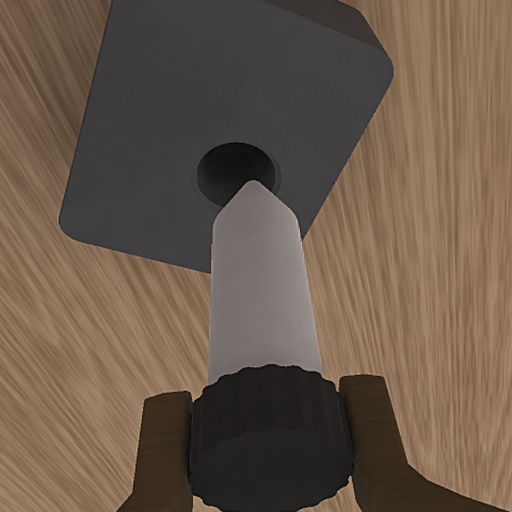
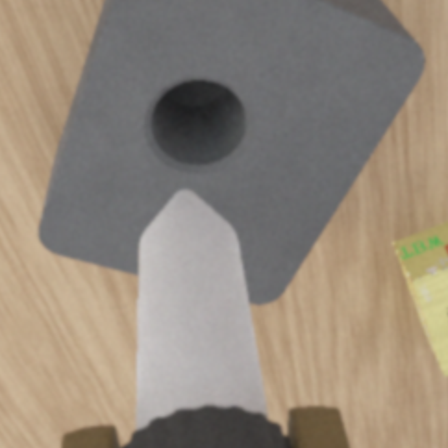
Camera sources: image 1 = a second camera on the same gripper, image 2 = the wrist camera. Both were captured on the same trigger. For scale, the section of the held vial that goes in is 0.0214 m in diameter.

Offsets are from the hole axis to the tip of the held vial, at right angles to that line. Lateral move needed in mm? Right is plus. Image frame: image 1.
-4.7 mm
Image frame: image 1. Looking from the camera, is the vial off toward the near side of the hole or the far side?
Near side
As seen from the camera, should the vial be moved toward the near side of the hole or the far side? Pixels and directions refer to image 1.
far
